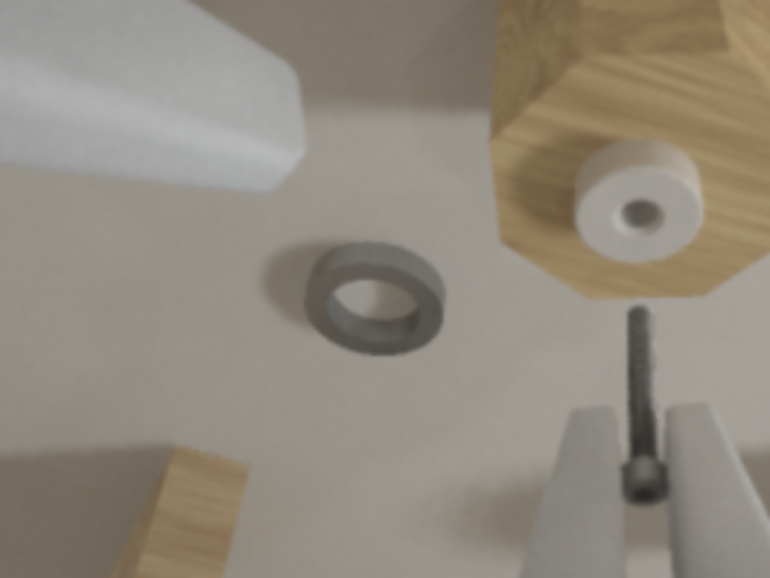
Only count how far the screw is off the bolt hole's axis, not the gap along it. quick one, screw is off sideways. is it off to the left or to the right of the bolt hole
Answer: to the left

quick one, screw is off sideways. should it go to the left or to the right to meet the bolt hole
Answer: to the right

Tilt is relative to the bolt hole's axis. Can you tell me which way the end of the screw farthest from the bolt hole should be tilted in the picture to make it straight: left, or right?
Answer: Right

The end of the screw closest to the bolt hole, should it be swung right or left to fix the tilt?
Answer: It should be swung left.

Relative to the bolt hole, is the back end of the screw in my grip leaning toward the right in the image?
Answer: No

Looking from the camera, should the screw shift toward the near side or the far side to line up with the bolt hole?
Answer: Near side

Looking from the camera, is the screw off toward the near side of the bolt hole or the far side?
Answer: Far side

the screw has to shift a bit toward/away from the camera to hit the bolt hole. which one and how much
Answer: toward, 12.1 mm
